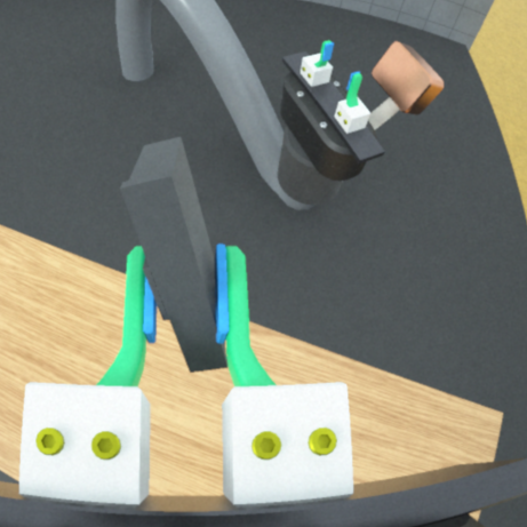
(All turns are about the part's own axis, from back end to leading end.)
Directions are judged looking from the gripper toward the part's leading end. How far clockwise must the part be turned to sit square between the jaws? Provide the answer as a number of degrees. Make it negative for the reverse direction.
15
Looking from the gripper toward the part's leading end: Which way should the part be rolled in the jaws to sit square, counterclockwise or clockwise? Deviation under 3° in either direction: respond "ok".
clockwise
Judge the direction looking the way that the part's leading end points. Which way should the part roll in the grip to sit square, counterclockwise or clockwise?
clockwise
